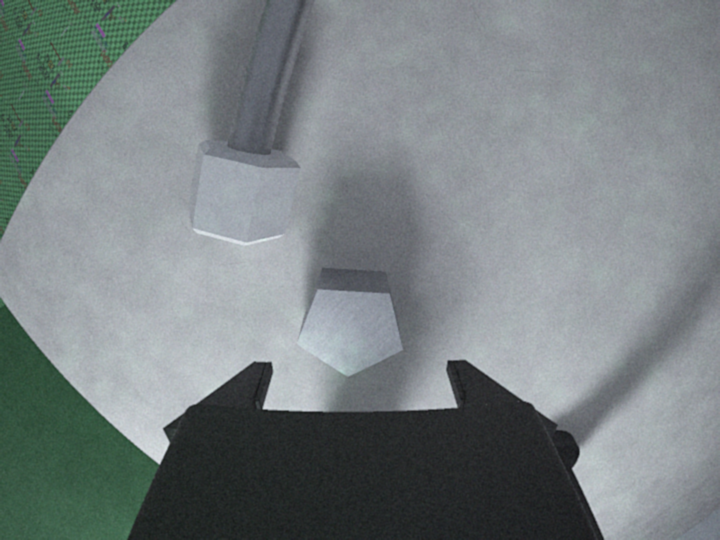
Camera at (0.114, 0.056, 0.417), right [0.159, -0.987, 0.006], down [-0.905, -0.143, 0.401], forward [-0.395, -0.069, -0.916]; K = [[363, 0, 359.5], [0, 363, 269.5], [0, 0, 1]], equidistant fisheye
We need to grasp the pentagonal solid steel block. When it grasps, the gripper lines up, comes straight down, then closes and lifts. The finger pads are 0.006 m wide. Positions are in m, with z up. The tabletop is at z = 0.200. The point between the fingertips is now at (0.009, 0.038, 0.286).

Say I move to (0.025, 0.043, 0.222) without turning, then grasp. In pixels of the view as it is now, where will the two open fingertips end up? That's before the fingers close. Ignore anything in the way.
(287, 277) and (422, 276)

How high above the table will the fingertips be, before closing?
0.022 m

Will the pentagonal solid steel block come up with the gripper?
No.
